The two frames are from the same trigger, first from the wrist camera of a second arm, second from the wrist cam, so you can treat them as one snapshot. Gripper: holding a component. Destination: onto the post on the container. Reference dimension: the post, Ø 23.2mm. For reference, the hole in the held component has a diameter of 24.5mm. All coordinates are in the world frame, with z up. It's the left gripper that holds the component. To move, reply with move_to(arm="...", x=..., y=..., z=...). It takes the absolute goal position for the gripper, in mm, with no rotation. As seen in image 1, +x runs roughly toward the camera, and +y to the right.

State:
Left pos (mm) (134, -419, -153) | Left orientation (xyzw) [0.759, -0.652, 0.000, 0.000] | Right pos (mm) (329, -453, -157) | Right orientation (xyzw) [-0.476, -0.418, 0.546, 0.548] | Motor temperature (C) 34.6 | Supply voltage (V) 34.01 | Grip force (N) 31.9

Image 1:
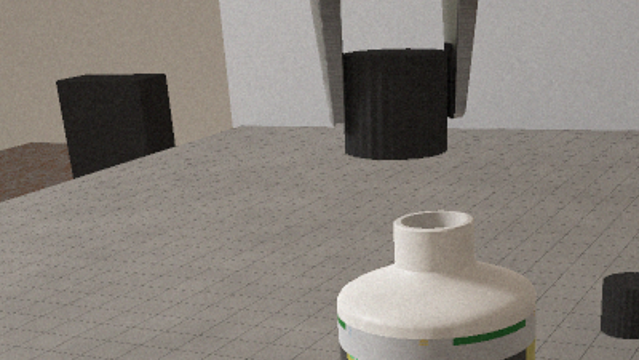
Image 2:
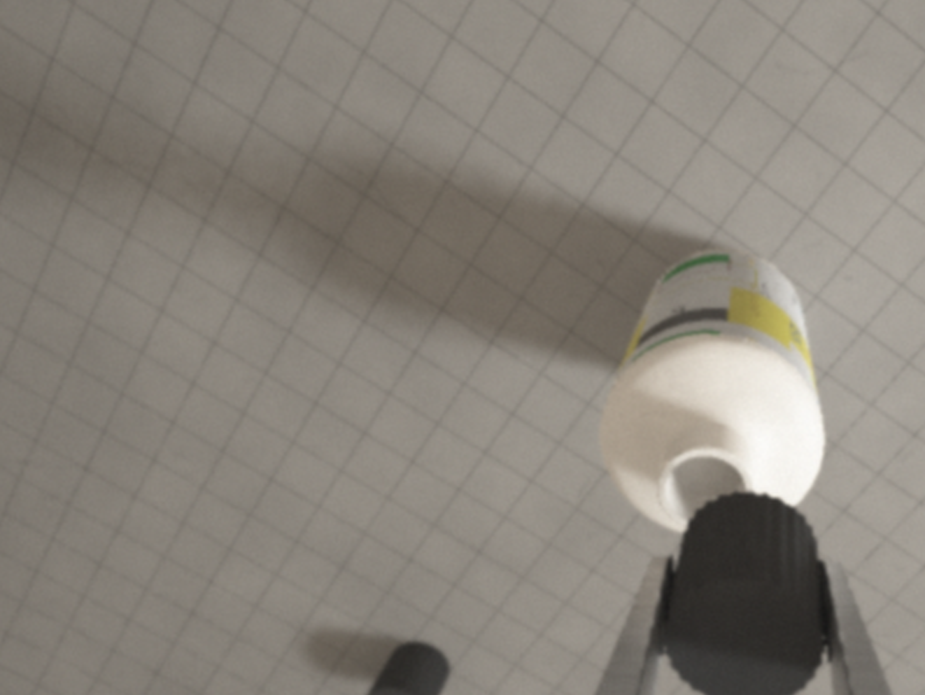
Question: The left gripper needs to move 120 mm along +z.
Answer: move_to(arm="left", x=134, y=-419, z=-33)
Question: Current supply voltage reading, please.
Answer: 34.01 V
